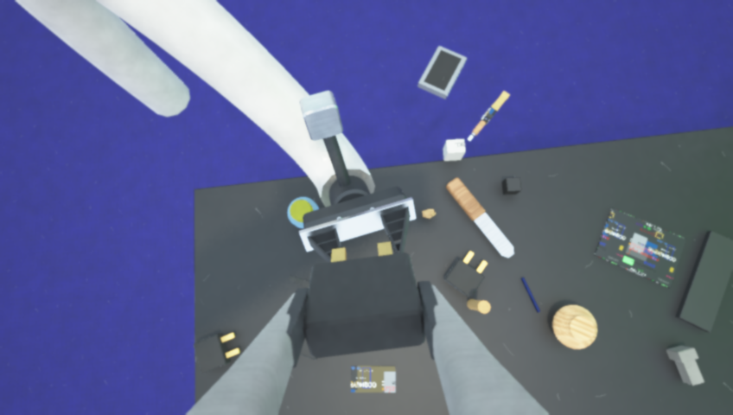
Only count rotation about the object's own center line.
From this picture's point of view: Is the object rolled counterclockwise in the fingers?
yes

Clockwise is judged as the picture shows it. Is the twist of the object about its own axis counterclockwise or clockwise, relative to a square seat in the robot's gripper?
counterclockwise

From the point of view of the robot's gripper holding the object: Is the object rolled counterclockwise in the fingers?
yes
